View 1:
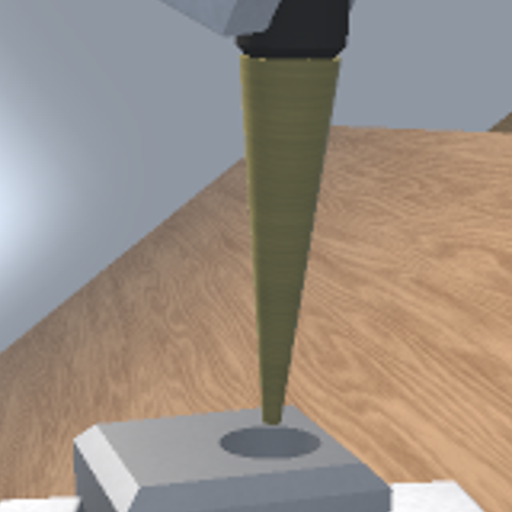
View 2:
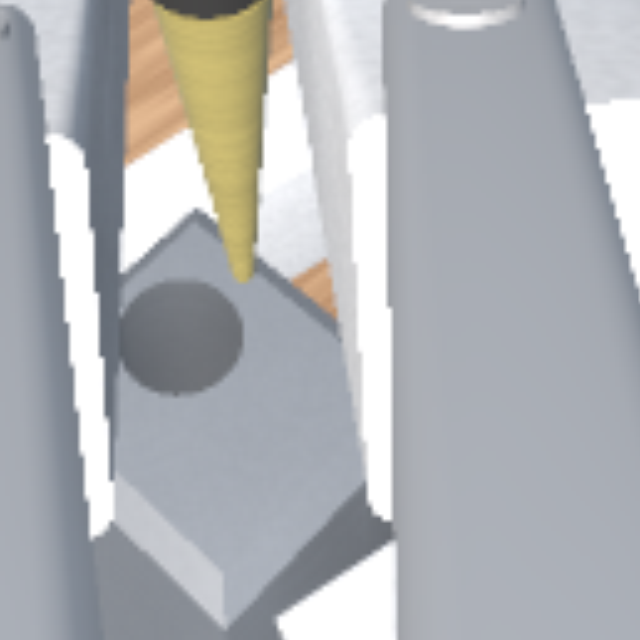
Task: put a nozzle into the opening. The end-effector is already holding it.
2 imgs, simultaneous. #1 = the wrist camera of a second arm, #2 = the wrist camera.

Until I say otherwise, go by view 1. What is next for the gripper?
Swing the nozzle's tail end 2 degrees to the left, pivoting on its tip. Move the nozzle 6.2 mm away from the viewer. Then guide it straight in.
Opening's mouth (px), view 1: (269, 442)
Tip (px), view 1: (271, 421)
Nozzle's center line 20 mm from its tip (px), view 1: (282, 214)
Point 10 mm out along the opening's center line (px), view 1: (270, 347)
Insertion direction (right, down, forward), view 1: [0.03, 0.95, 0.30]
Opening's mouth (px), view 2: (179, 336)
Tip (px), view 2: (243, 272)
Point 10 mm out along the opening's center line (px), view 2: (169, 264)
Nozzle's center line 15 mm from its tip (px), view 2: (230, 151)
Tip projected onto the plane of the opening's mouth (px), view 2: (246, 302)
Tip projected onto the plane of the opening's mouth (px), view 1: (271, 462)
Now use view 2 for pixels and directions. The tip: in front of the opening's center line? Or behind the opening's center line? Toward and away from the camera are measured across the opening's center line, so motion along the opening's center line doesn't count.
Behind
